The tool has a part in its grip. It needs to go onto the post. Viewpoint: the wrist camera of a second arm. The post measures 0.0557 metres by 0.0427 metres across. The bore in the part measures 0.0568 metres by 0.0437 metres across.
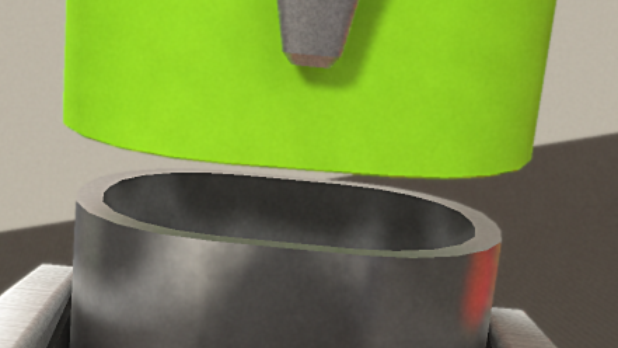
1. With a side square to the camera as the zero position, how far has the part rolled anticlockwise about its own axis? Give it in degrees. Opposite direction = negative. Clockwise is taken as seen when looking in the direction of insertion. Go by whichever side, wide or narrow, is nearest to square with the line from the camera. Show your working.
Across its leading end, its midline runs from [65, 112] to [519, 148]
Square to the camera, that would run from [68, 109] to [524, 152]
So it's rolled about 5° anticlockwise
Answer: +5
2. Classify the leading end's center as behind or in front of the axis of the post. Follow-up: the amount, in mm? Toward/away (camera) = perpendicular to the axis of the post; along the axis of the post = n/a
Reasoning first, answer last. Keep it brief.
Leading end at [295, 130], post at [289, 206]
Gap along the axis ≈ 10.2 mm
Pushed straight on, it lands at [288, 206]
Its miss has a component of 0.3 px away from the viewer
Scale that way ≈ 1.65 px/mm
Offset = 0.3 / 1.65 = 0.2 mm
Answer: 0.2 mm behind
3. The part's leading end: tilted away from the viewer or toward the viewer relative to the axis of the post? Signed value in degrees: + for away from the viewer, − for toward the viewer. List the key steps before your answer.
If it were straight, the part would be seen about 81° from end-on
It's seen about 79° from end-on
Its tail end leans 81 - 79 = 2° toward the viewer, so its leading end points away from the viewer
Answer: +2
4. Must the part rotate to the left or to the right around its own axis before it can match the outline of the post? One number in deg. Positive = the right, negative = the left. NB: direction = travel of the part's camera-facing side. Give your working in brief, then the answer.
Across its leading end, its midline runs from [65, 112] to [519, 148]
Matched to the post, that would run from [68, 109] to [524, 152]
So it's rolled about 5° to the right
Answer: -5
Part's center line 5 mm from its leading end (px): [299, 92]
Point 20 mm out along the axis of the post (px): [303, 55]
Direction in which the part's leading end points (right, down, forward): [-0.09, 0.95, 0.29]
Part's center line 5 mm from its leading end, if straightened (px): [299, 92]
